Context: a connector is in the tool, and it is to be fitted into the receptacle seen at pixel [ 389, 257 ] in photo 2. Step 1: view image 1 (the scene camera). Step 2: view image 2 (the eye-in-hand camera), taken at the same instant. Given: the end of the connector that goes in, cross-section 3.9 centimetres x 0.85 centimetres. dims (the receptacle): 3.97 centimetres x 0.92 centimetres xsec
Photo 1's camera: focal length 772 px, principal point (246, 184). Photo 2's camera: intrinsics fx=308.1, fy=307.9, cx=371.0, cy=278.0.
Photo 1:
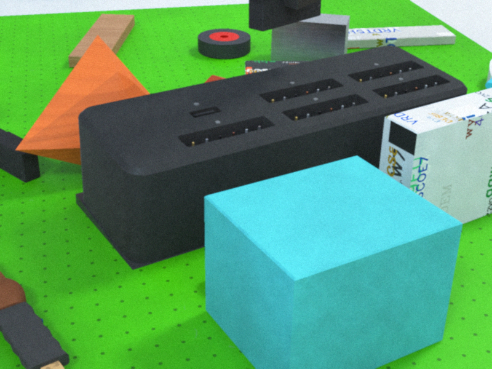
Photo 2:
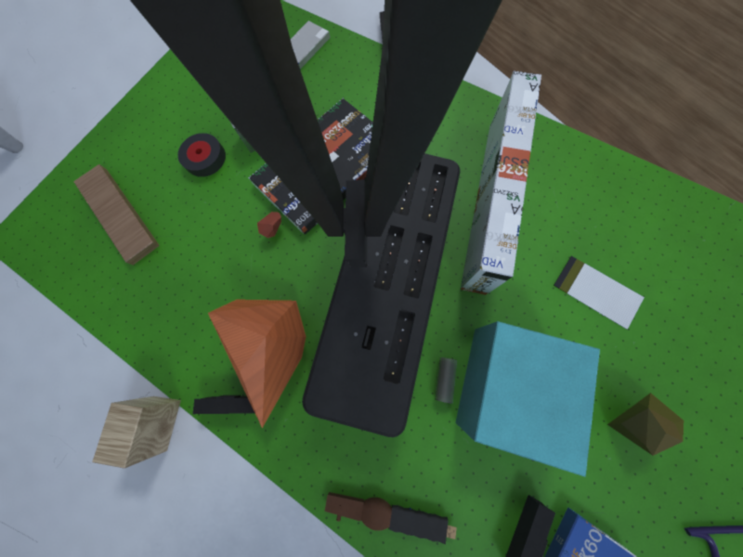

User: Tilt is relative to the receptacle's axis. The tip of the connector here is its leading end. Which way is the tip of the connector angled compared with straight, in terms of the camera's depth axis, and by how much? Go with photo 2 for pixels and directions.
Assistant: Toward the camera, 2°
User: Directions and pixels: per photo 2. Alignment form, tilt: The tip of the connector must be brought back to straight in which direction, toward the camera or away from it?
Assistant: The tip must be brought back 2° away from the camera.
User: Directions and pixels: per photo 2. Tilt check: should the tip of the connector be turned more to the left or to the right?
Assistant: left
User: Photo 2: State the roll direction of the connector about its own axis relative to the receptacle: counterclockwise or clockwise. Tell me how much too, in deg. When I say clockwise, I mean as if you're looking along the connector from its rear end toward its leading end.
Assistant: 15 degrees counterclockwise
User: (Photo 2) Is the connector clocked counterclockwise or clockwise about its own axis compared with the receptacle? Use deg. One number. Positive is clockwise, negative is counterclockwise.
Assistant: -15
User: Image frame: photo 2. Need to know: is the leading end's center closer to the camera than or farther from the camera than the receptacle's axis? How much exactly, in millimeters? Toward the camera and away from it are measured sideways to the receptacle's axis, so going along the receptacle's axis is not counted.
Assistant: 4 mm farther
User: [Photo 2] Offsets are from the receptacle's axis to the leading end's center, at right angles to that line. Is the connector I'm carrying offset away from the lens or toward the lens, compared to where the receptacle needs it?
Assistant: It's offset away from the lens.
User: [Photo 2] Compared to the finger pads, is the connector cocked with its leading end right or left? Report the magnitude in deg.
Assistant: 6 degrees right
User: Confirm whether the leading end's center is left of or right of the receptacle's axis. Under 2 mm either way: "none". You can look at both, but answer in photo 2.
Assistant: left
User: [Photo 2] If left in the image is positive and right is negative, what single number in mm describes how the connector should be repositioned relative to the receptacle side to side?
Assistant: -18 mm
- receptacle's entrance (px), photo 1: (301, 90)
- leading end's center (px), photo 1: (285, 21)
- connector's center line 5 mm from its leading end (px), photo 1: (286, 10)
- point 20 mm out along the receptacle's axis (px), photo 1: (306, 47)
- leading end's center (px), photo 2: (359, 231)
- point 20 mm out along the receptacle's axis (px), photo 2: (392, 245)
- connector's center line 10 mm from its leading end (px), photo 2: (356, 222)
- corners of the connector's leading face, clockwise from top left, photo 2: (351, 198), (367, 197), (367, 267), (350, 267)
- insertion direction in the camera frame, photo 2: [-0.02, 0.23, 0.97]
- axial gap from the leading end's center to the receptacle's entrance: 24 mm
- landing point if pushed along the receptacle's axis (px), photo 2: (359, 247)
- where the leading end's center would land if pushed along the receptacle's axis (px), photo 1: (281, 73)
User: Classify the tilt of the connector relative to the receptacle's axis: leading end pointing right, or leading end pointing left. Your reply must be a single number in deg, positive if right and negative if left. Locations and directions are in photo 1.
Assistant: 4
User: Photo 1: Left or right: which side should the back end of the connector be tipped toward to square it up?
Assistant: Right
